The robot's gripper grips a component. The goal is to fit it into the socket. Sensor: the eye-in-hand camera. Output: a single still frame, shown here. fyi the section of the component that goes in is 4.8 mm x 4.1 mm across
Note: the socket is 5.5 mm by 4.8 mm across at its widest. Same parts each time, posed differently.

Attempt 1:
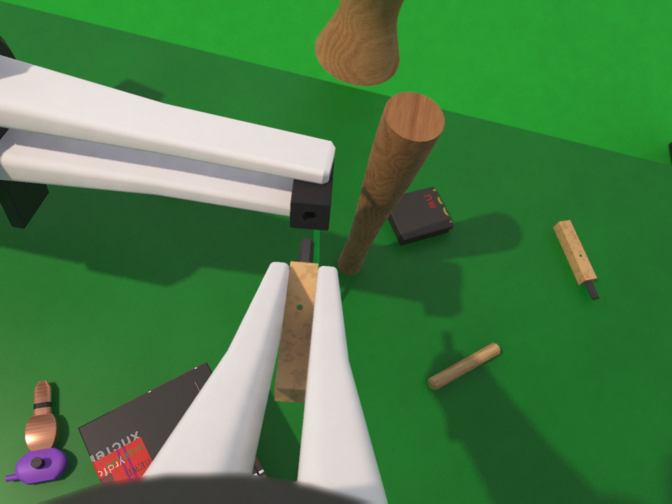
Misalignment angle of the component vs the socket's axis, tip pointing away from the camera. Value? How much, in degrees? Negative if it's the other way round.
0
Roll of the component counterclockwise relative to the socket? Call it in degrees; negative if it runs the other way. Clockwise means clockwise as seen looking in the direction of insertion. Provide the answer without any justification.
0
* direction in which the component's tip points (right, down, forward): [0.05, -0.77, 0.63]

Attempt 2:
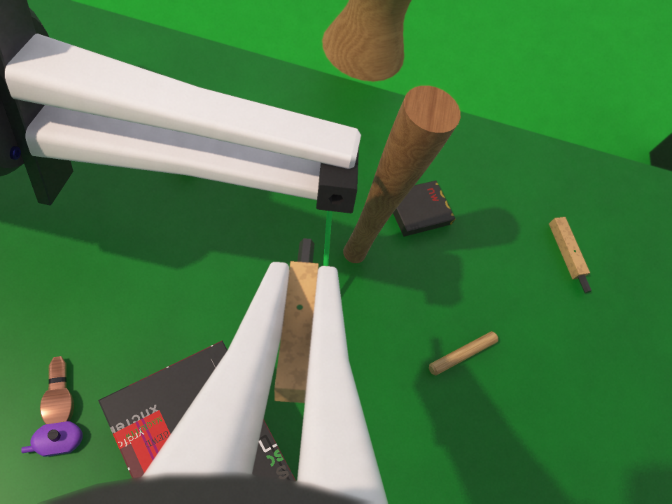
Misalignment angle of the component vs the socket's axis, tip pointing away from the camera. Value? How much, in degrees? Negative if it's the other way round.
0
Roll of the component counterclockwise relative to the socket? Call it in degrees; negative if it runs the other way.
2
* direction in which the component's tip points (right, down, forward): [0.05, -0.77, 0.63]

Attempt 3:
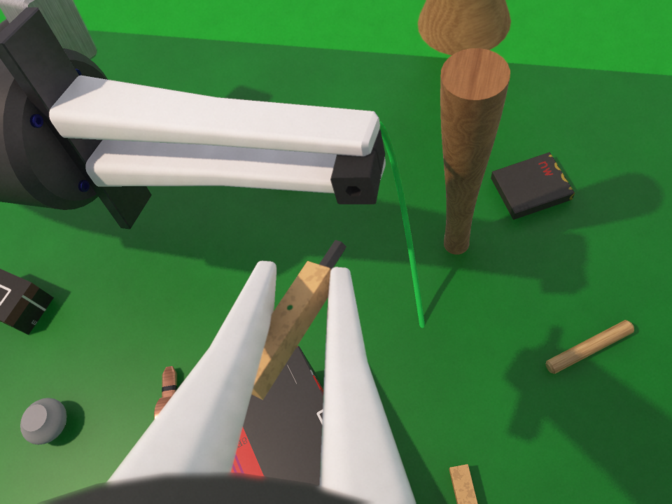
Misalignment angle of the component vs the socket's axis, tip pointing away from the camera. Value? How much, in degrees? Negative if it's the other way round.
-9
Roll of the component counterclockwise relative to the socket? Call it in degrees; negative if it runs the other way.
4
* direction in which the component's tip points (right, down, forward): [0.49, -0.75, 0.44]

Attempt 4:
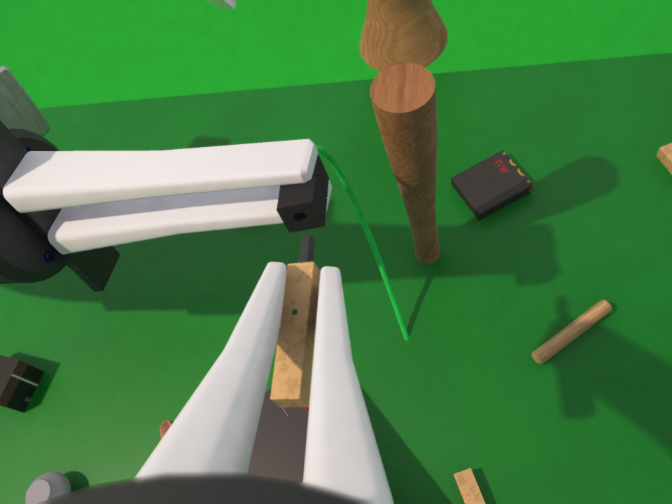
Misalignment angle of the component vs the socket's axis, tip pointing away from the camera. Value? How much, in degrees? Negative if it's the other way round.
-9
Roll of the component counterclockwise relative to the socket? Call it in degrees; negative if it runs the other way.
-1
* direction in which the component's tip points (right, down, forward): [0.07, -0.86, 0.51]

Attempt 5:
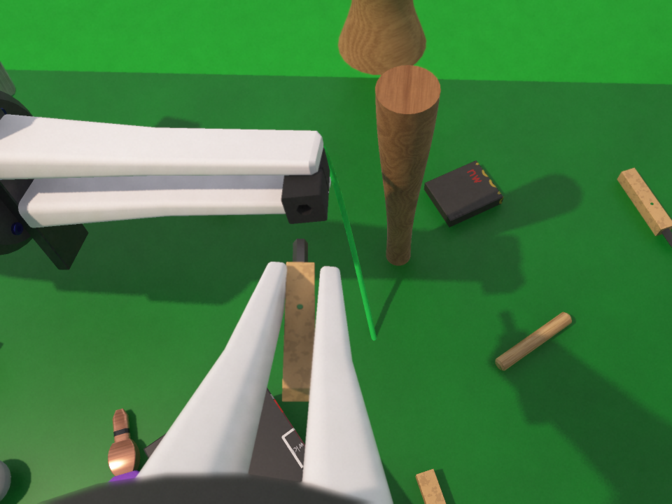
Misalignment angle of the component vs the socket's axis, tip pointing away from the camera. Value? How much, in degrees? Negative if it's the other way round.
1
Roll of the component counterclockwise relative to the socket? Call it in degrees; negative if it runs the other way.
-14
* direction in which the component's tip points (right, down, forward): [-0.03, -0.77, 0.64]

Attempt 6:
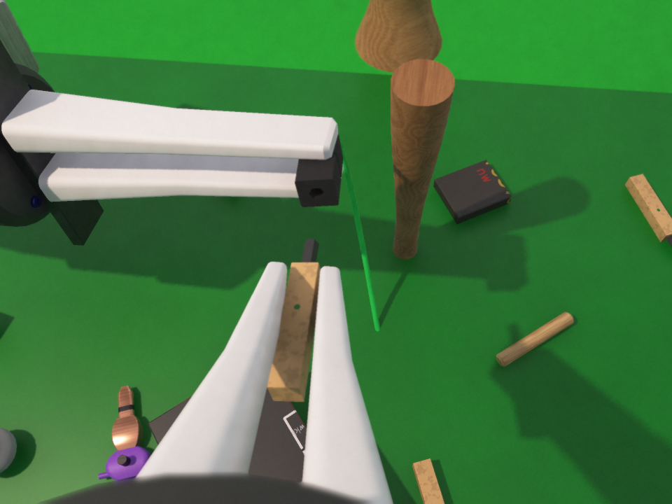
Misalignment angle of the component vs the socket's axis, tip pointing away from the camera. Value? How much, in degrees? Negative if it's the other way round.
0
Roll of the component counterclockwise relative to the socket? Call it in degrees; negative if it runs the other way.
-1
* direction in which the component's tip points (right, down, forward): [0.10, -0.76, 0.64]

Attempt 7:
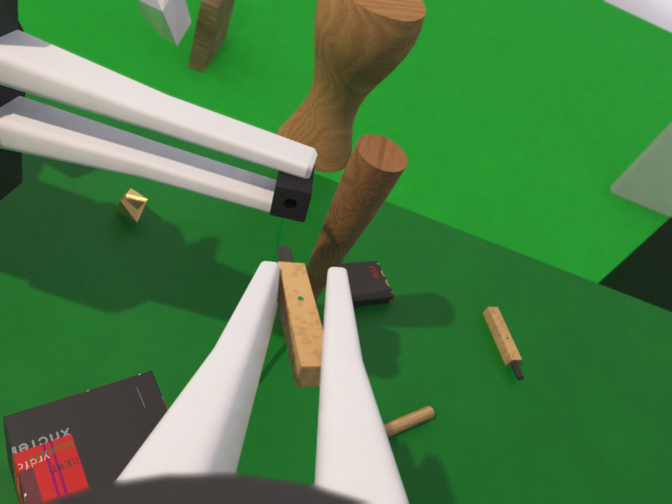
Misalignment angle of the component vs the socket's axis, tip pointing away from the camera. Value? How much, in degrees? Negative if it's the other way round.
-1
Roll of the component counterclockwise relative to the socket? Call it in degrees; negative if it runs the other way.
-1
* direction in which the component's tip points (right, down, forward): [-0.22, -0.61, 0.76]
